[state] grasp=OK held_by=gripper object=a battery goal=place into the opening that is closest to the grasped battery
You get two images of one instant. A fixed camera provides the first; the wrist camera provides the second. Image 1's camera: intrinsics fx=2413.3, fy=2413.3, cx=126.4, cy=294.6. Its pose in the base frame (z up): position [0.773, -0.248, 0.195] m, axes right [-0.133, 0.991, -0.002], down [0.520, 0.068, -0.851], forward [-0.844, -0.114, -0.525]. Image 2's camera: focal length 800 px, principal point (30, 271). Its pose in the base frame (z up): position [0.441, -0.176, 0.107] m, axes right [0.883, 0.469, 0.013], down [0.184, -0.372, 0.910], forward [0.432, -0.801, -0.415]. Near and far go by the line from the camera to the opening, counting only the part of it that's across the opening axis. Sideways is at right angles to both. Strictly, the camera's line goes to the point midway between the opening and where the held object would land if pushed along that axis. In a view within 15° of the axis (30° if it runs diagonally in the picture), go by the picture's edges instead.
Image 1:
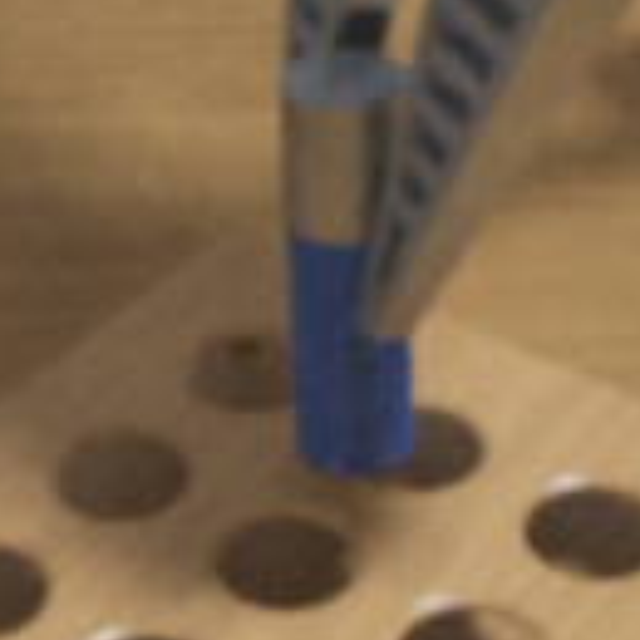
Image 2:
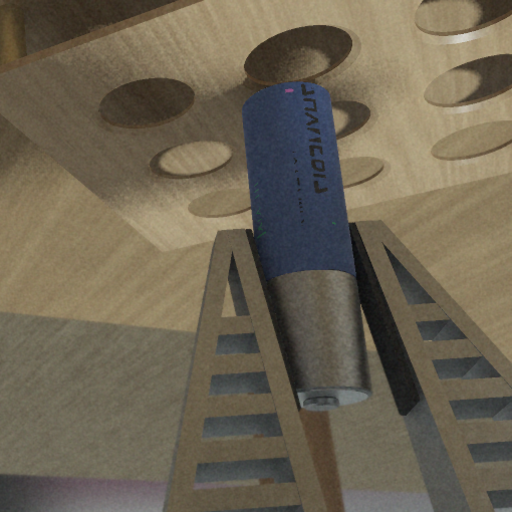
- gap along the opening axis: 2.8 mm
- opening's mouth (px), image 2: (298, 61)
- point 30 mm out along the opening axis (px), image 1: (415, 244)
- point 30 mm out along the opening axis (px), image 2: (333, 235)
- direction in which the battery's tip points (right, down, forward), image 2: [0.01, -0.94, 0.35]
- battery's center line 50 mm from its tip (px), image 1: (343, 75)
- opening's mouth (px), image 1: (415, 444)
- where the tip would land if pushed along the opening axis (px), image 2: (282, 89)
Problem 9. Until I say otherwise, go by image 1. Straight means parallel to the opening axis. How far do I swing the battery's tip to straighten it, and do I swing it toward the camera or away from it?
4°, away from the camera
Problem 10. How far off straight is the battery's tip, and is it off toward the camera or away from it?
4°, toward the camera
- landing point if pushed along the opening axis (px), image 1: (354, 462)
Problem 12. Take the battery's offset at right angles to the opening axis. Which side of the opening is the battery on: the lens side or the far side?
the lens side
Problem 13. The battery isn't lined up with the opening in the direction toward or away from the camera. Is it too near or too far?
Too near
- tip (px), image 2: (285, 104)
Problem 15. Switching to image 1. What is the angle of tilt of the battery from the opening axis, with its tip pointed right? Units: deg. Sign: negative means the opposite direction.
1
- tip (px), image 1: (354, 444)
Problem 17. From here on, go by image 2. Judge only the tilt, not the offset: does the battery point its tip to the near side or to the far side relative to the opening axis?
far side
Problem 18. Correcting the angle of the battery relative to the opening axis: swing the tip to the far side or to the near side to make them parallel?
near side
